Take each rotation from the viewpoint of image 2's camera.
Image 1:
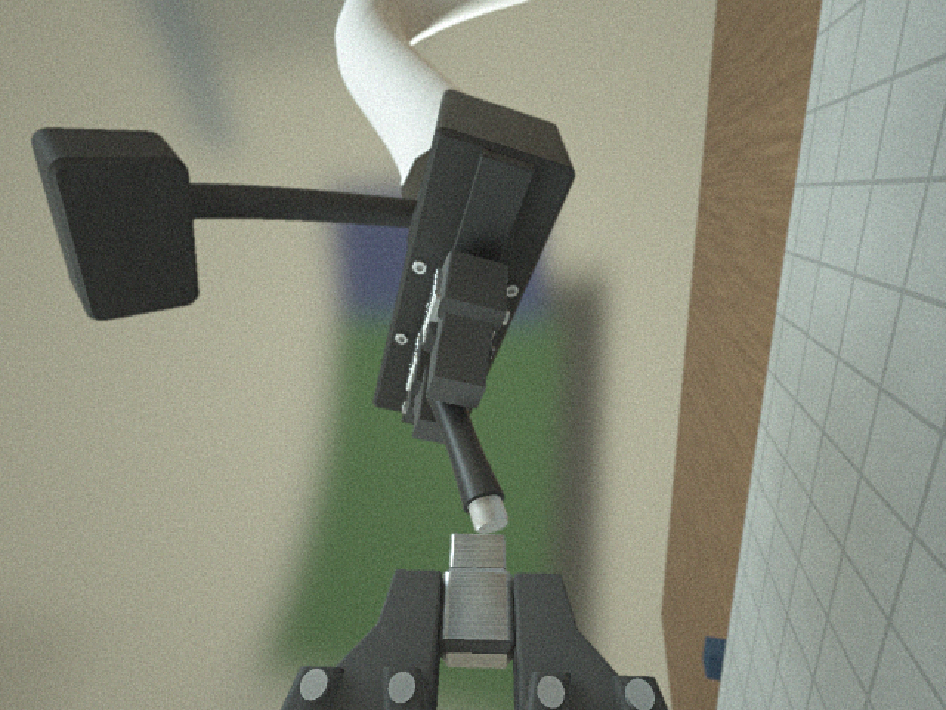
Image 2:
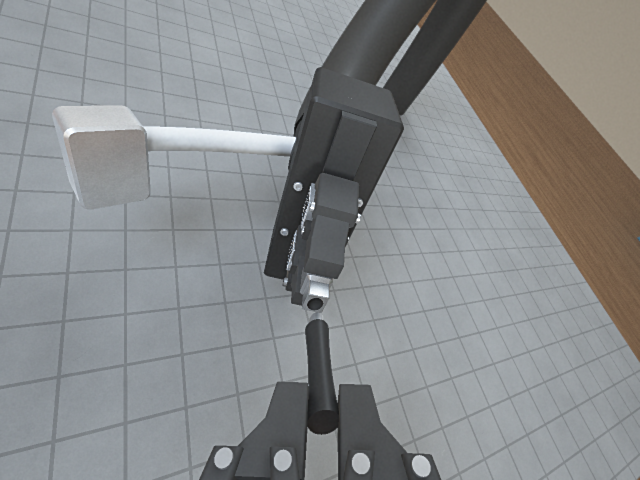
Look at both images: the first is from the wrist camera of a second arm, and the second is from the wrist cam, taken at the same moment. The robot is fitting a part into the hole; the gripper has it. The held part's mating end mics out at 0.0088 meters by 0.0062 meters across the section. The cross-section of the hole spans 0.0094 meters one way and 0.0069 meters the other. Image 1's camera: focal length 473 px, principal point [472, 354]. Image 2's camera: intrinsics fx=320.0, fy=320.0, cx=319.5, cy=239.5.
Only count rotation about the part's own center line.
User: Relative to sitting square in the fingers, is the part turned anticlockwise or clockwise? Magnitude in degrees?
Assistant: Clockwise, 15°
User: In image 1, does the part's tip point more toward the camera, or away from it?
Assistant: Toward
